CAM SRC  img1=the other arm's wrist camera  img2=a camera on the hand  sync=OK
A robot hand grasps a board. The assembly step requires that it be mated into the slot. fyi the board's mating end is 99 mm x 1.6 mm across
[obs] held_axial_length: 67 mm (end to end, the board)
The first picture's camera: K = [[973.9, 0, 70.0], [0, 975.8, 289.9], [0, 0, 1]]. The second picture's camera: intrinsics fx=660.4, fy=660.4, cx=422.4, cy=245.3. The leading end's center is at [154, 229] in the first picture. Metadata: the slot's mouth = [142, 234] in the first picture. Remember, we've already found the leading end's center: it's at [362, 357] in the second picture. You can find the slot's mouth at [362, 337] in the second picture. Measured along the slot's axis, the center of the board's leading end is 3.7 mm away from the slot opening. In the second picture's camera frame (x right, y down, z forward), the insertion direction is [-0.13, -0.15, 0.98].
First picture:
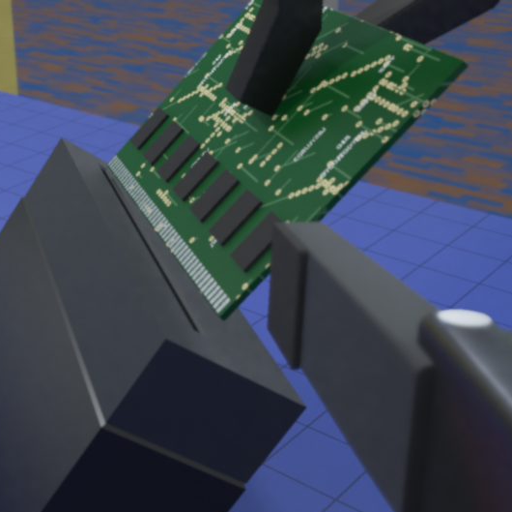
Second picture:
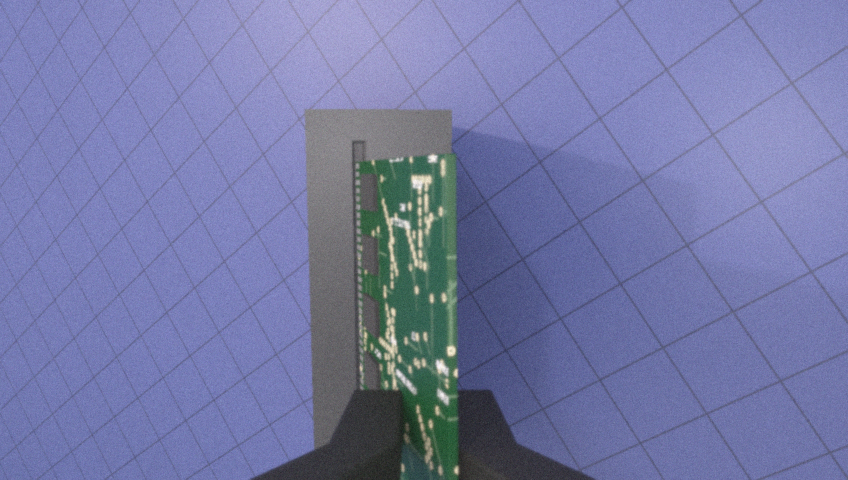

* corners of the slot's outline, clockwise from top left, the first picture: [101, 167], [107, 170], [201, 329], [193, 325]
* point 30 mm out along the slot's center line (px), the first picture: [210, 134]
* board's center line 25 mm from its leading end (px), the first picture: [224, 153]
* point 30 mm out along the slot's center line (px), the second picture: [367, 376]
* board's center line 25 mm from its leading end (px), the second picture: [387, 387]
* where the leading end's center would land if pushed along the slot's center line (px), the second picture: [362, 352]
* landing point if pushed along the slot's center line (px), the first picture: [146, 241]
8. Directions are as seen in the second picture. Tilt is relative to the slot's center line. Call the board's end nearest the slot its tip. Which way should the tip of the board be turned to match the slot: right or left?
Right
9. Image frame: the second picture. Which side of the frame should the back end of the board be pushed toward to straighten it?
Left
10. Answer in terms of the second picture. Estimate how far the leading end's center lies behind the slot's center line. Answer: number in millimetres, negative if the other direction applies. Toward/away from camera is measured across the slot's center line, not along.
4.1
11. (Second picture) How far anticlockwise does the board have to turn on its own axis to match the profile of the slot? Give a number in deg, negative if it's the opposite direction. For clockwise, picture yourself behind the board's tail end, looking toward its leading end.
0
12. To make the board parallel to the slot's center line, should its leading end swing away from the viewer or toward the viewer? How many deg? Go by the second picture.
1° toward
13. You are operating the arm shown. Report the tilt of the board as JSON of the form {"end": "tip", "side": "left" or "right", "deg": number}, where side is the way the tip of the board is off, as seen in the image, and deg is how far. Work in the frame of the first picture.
{"end": "tip", "side": "left", "deg": 8}
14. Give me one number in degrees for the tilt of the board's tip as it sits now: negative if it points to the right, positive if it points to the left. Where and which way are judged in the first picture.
+8°
